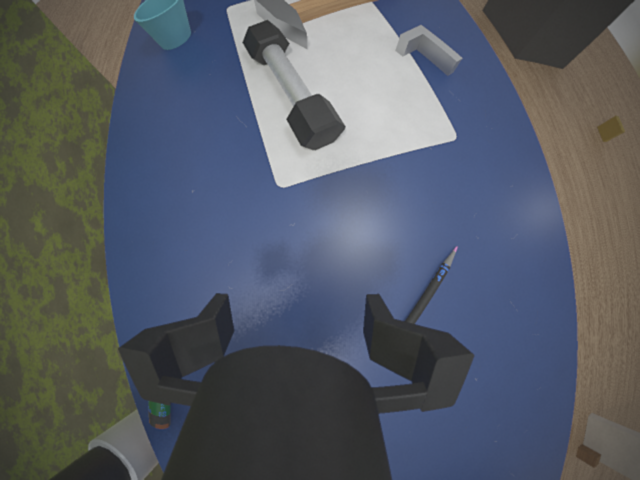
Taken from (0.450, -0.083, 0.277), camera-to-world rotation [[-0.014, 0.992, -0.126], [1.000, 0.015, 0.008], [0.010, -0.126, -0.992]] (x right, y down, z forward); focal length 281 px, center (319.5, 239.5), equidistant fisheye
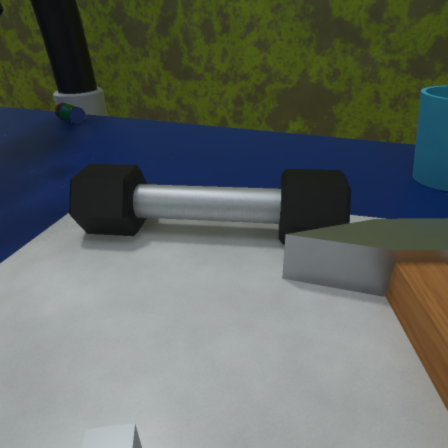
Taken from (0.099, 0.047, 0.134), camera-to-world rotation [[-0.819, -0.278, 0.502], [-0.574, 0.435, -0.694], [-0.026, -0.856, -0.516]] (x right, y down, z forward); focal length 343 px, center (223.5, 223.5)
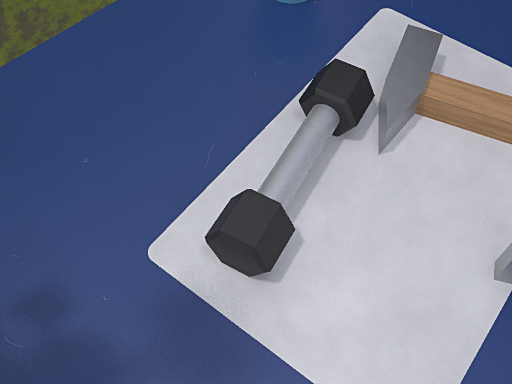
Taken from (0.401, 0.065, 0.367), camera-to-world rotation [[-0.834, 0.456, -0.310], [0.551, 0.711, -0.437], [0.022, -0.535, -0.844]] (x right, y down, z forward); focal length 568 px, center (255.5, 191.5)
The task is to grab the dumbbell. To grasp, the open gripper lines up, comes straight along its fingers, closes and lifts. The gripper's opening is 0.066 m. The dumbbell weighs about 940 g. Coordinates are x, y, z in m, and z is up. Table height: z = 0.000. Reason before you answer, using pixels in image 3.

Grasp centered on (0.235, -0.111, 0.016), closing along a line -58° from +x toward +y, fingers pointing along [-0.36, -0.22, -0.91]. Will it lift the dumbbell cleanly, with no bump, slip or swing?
Open fingertips: (260, 158) and (342, 190)
Their height above the table: 0.016 m
Way in: clear.
The fingers overlap it by 0.025 m from their tips.
Width at the pads: 0.024 m
Once gripped, the pads press on it head-on.
Weight: about 940 g
Center of mass: (296, 160)
The pads can hold that.
Answer: Yes.
